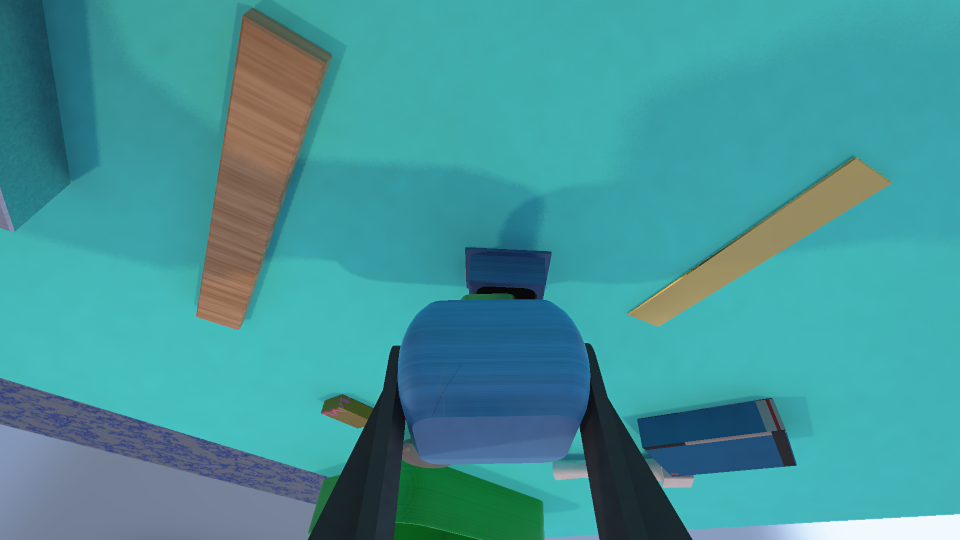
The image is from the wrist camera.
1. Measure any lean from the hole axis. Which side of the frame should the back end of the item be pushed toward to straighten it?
Left
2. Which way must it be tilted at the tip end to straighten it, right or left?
right
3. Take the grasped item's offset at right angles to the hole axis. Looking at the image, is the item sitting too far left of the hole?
Yes
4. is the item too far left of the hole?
yes
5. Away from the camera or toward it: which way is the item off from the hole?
toward
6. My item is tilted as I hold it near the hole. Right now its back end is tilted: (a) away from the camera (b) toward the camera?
b
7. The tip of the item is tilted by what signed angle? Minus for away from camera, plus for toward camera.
-2.9°
